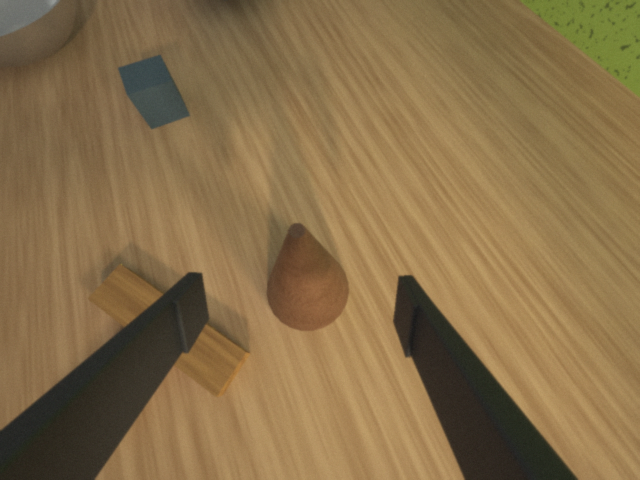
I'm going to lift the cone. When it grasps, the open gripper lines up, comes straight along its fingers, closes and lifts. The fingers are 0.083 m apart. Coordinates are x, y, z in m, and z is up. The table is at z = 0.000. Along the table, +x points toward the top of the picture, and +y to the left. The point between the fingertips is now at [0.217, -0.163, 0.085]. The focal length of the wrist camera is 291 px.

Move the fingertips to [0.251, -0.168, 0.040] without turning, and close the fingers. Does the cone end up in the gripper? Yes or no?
Yes

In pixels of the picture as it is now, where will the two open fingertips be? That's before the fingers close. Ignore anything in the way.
[249, 258] and [381, 260]

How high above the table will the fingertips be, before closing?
0.040 m
